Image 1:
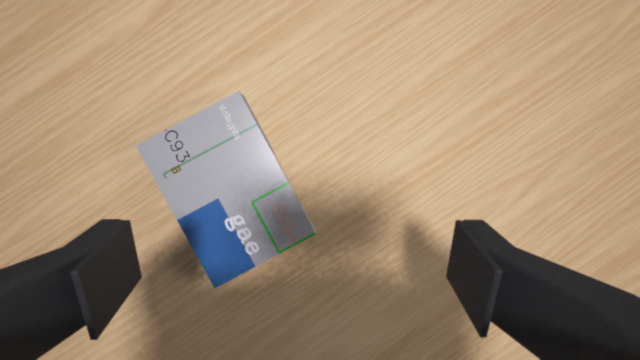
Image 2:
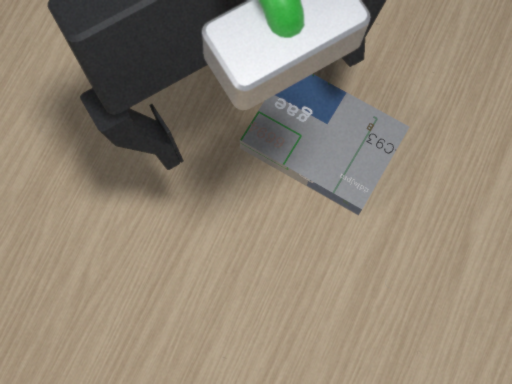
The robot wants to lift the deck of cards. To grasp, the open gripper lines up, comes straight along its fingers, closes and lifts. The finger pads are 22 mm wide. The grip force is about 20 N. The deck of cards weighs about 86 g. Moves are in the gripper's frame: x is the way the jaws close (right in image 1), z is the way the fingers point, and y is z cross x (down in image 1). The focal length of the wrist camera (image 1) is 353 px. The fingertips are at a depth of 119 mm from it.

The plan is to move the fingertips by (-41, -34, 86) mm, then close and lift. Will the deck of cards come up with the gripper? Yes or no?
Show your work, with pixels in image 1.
Open fingertips: (120, 102) and (322, 104)
Their height above the table: 30 mm
Way in: clear.
Between the pads: nothing. They close 8 mm short of it.
Answer: No
